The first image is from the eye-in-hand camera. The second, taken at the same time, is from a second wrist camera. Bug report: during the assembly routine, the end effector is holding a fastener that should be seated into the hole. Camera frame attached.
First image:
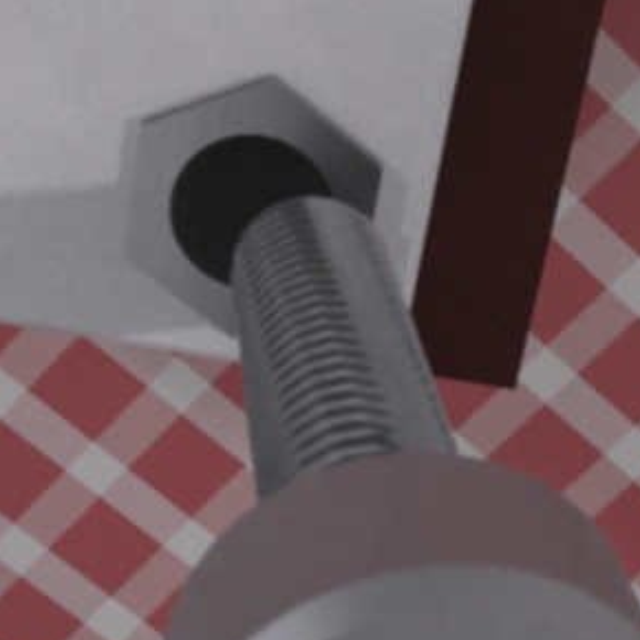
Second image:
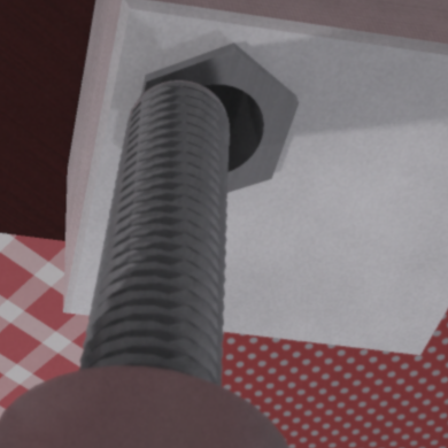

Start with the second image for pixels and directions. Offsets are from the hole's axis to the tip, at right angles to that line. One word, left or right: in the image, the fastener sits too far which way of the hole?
left
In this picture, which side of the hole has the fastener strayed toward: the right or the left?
It has strayed toward the left.
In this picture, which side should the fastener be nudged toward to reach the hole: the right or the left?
It should be nudged toward the right.
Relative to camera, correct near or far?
Far
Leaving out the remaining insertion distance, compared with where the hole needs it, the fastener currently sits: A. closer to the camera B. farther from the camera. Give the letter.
A
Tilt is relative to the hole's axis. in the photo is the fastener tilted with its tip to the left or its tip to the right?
right
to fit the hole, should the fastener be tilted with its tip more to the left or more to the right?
left
